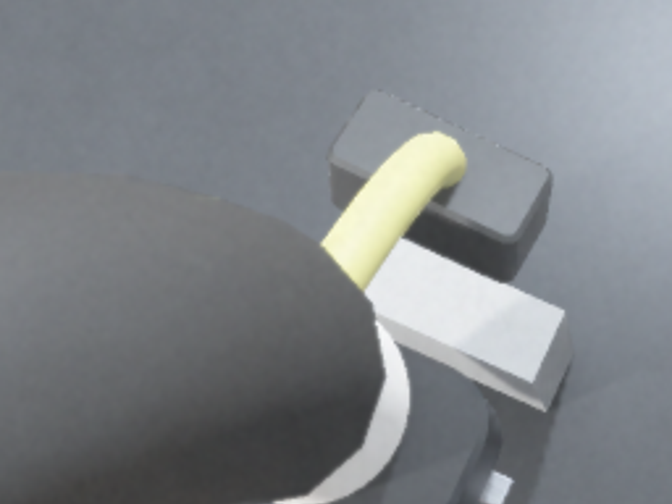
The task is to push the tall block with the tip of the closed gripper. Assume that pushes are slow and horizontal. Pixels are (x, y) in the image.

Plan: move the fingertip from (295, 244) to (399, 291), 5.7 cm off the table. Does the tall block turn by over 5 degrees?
No.
